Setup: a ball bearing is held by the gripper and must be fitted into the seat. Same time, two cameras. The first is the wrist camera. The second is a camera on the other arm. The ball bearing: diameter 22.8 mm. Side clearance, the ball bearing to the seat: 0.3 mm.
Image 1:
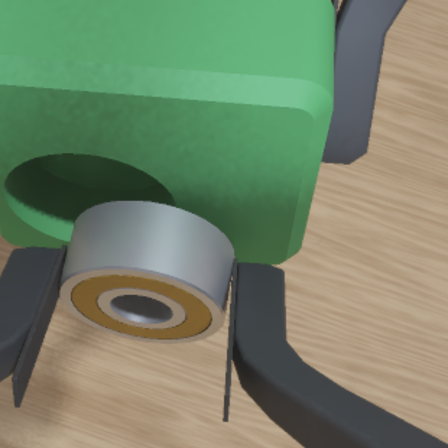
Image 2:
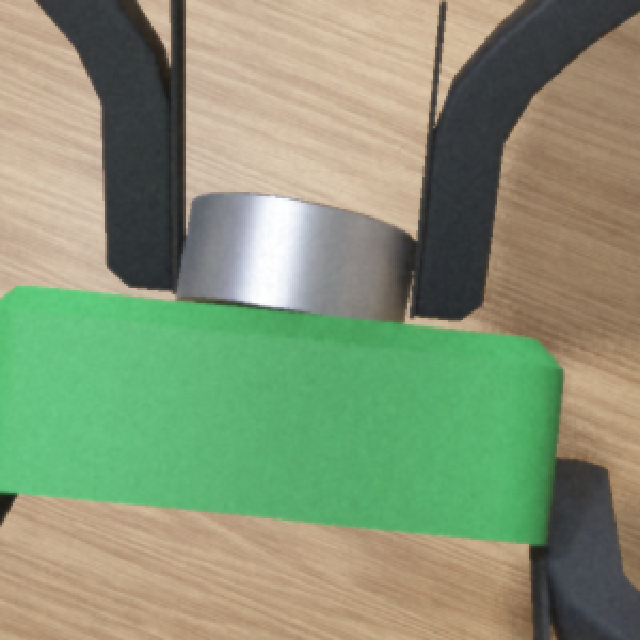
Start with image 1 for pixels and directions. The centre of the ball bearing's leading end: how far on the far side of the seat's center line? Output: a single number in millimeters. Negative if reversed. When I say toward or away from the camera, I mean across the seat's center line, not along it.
4.3
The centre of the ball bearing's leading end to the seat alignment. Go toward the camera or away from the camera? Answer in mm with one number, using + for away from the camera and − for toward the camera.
-4.3
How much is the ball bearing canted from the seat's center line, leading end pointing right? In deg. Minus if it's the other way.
4.0
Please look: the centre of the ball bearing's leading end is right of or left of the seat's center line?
right
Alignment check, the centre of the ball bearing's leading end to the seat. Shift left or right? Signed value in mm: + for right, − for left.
-9.2
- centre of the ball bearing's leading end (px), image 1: [154, 246]
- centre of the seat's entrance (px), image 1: [91, 204]
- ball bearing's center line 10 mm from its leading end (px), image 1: [141, 309]
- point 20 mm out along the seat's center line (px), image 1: [70, 339]
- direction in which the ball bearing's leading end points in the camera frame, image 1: [0.12, -0.90, 0.43]
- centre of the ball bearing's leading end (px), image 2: [289, 321]
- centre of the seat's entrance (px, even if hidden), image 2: [370, 350]
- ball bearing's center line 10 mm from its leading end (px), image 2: [306, 222]
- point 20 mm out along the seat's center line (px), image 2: [391, 141]
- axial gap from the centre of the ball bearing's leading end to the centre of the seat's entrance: 2.6 mm
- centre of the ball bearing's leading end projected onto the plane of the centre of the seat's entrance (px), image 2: [286, 347]
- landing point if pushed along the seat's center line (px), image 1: [155, 230]
